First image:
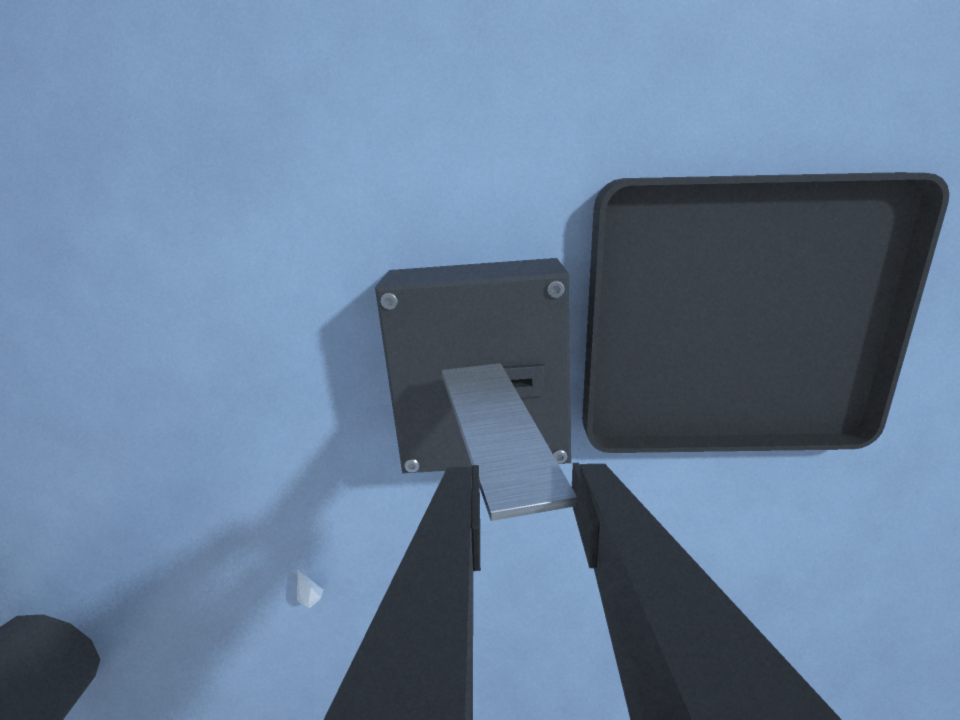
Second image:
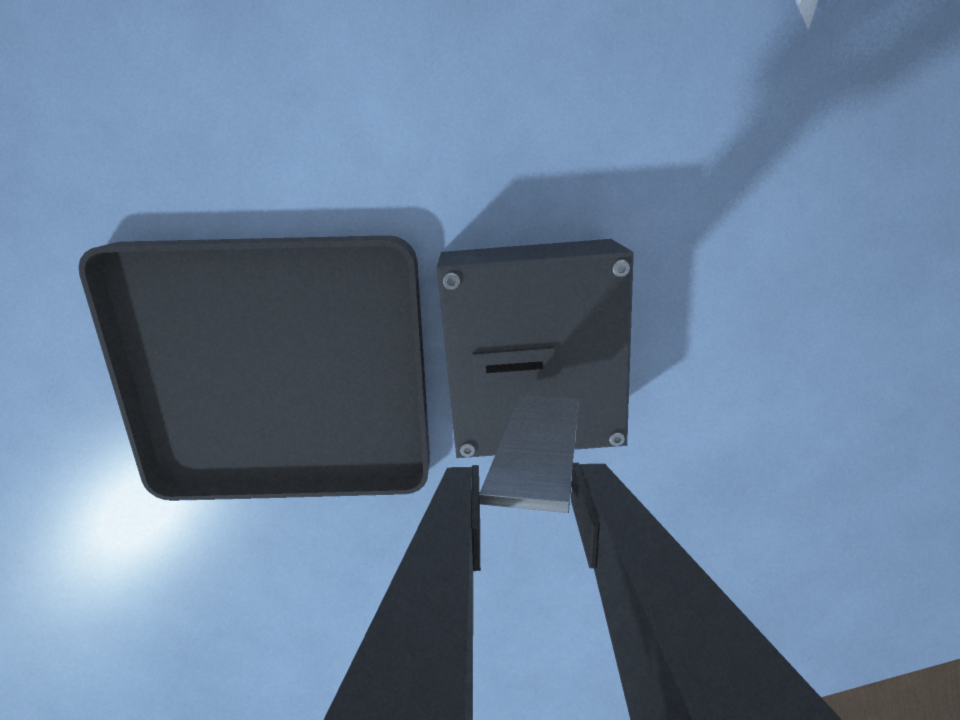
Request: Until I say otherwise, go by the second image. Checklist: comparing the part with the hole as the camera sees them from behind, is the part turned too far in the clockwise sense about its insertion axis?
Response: Yes
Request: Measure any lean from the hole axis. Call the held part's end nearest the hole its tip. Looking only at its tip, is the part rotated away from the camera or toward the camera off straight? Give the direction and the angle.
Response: Away from the camera, 9°
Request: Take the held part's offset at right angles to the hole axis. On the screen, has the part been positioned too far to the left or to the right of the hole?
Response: It has been positioned too far to the right.
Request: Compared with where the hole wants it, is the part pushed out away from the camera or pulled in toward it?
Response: Pushed out
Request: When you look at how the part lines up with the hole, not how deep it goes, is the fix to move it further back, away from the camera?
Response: No
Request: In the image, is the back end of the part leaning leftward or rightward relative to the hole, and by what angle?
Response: Leftward, 11°
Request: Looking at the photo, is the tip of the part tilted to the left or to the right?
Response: To the right.
